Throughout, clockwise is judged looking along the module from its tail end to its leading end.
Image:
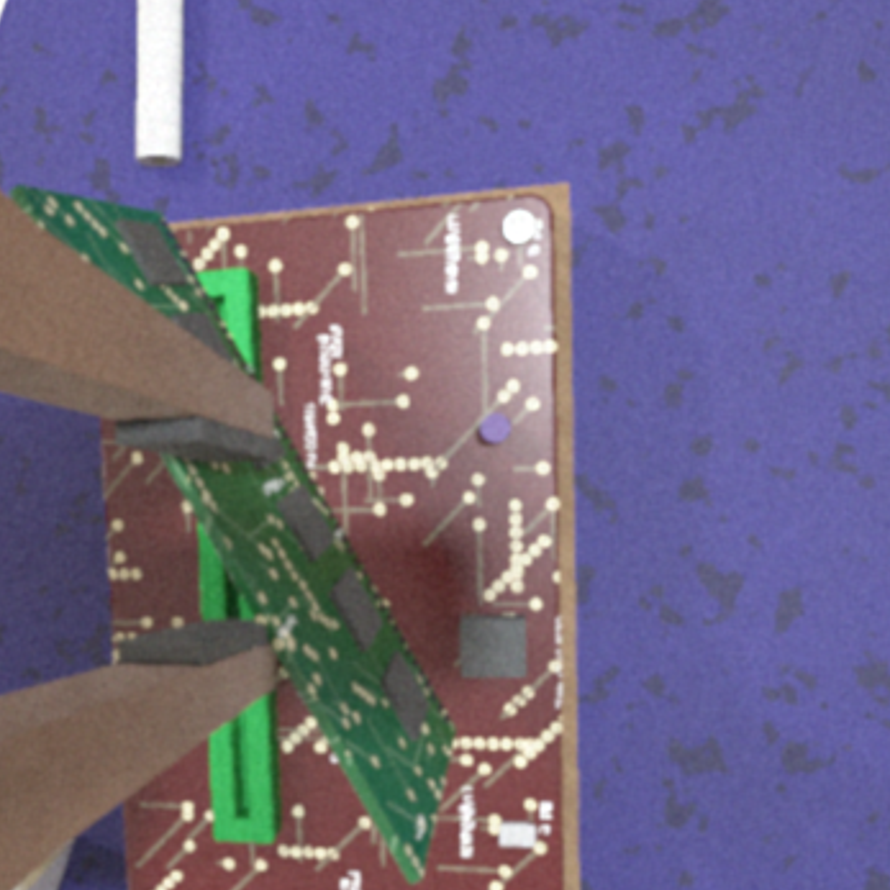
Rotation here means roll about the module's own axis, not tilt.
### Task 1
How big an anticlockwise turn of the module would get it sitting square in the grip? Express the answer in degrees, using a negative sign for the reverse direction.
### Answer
-27
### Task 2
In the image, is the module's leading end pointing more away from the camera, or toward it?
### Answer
away
